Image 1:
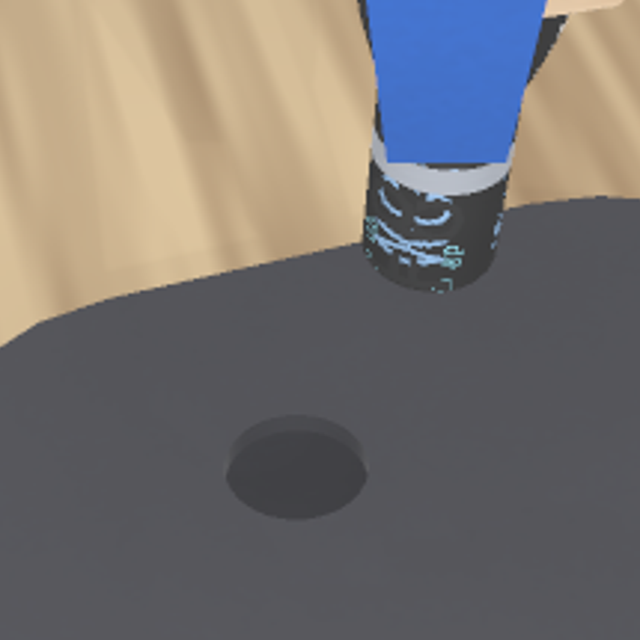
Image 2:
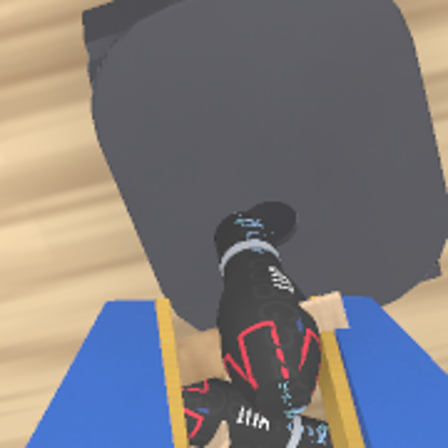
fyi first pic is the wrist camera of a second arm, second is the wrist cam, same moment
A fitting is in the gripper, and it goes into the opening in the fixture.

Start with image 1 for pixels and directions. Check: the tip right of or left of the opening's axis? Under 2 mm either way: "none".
Right
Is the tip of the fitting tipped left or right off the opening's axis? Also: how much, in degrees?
Left, 3°
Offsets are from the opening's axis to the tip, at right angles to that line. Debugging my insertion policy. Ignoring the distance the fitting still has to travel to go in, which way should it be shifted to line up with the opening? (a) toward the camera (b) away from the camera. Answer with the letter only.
a
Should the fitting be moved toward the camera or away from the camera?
toward the camera
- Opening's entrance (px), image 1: [296, 466]
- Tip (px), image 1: [428, 249]
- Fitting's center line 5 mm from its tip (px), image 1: [437, 184]
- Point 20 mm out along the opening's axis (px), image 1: [294, 224]
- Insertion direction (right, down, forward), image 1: [0.03, 0.64, 0.76]
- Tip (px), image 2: [242, 234]
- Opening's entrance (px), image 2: [269, 225]
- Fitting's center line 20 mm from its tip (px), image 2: [263, 319]
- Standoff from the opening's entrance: 12.6 mm
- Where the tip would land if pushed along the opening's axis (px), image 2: [230, 184]
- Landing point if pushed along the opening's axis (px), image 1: [419, 394]
